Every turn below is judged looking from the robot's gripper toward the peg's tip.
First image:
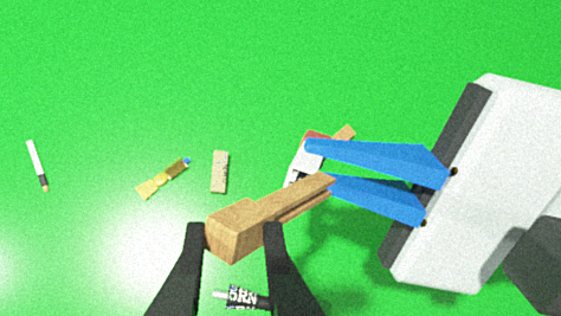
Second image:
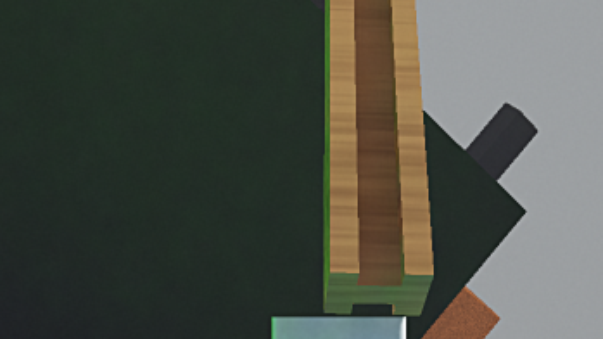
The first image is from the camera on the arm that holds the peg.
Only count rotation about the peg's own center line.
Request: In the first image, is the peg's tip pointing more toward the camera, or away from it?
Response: away
